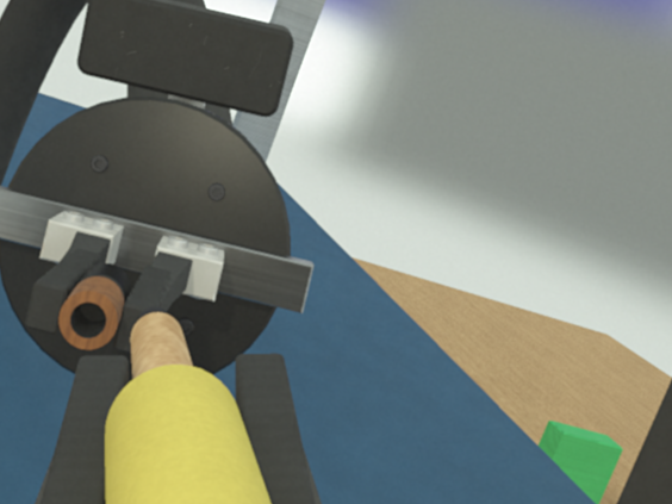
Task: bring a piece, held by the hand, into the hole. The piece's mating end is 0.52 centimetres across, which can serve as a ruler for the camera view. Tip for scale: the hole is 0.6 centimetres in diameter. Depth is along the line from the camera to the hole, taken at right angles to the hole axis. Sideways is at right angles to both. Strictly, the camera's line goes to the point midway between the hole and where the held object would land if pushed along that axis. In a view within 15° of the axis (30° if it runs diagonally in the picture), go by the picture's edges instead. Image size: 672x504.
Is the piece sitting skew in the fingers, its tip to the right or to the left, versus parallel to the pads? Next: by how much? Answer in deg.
Left, 6 degrees
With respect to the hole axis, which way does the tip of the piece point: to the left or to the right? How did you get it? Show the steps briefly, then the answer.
Tip at x=153, y=321
50 mm back along its center line: x=178, y=459
If it were straight, that would be at x=121, y=468
The difference has a component of 50.4 px to the right
At about 10.06 px/mm, that's 50.4 / 10.06 = 5.0 mm
Its rear end leans asin(5.0 / 50) = 6° that way, so its tip points to the left
So: Left
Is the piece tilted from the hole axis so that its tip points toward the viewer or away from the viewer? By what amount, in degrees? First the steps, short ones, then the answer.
Tip at x=153, y=321
50 mm back along its center line: x=178, y=459
If it were straight, that would be at x=121, y=468
The difference has a component of 27.4 px toward the viewer
At about 10.09 px/mm, that's 27.4 / 10.09 = 2.7 mm
Its rear end leans asin(2.7 / 50) = 3° that way, so its tip points away from the viewer
So: Away, 3 degrees
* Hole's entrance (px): x=88, y=320
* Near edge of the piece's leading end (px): x=159, y=306
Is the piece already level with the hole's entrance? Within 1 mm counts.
Yes
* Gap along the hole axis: 0.7 mm
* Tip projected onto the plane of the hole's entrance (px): x=154, y=320
